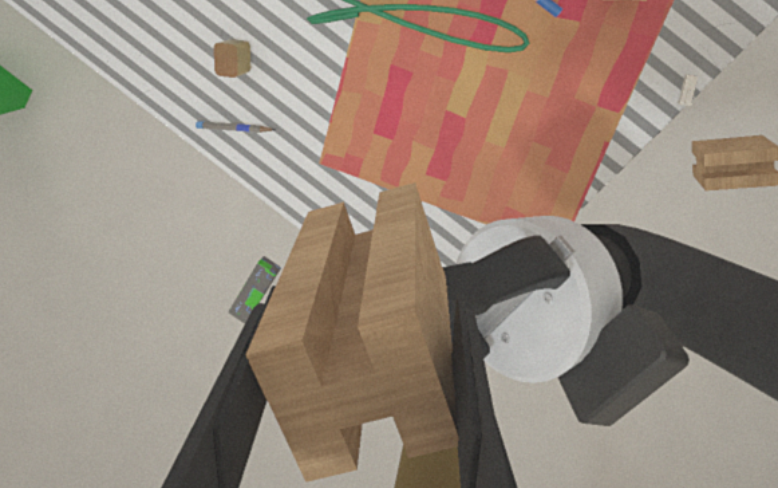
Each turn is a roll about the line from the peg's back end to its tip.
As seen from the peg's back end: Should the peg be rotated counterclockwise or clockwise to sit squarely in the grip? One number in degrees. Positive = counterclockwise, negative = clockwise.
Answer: -19
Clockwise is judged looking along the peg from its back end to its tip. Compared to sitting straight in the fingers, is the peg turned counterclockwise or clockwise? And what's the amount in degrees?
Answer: counterclockwise, 19°
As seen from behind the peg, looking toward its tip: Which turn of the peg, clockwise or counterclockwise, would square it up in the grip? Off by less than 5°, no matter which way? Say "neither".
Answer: clockwise
